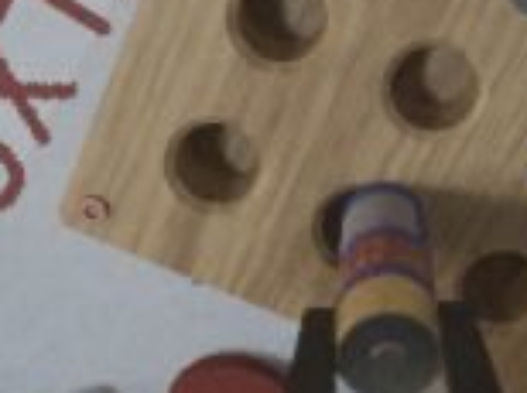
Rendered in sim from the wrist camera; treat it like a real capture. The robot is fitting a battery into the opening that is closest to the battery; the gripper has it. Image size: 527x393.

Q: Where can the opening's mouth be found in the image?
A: [363, 231]
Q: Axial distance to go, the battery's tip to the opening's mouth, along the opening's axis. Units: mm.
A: 0.3 mm
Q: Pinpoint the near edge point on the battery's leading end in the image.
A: [382, 180]
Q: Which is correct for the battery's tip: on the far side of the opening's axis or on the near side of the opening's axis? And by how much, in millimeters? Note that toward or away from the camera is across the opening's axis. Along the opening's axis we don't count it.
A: near side, 2.1 mm
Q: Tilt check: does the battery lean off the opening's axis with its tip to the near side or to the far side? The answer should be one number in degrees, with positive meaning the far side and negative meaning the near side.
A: 1
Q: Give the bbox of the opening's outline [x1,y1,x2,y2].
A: [321, 191, 405, 269]
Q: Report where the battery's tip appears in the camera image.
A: [383, 219]
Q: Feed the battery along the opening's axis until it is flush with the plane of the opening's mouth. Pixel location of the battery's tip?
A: [383, 219]
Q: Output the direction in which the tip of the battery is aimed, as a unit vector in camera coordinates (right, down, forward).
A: [0.01, -0.38, 0.92]
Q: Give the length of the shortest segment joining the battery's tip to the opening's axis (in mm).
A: 4.2 mm
